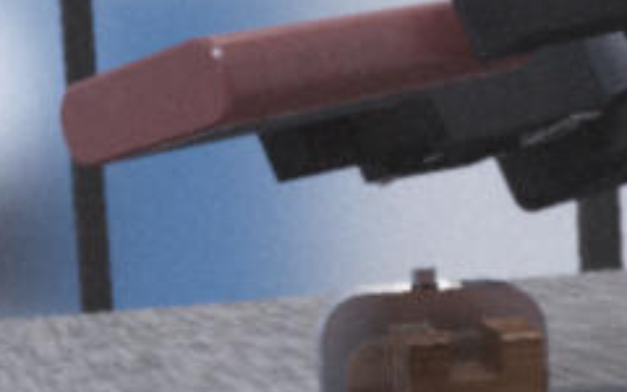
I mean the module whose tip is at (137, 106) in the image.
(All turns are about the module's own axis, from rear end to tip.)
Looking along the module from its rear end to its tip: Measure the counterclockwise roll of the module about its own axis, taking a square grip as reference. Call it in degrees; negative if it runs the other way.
+12.3
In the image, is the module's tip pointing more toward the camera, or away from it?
Toward
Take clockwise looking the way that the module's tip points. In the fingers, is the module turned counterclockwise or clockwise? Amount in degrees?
Counterclockwise, 12.3 deg
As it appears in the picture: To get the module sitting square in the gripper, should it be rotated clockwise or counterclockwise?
Counterclockwise
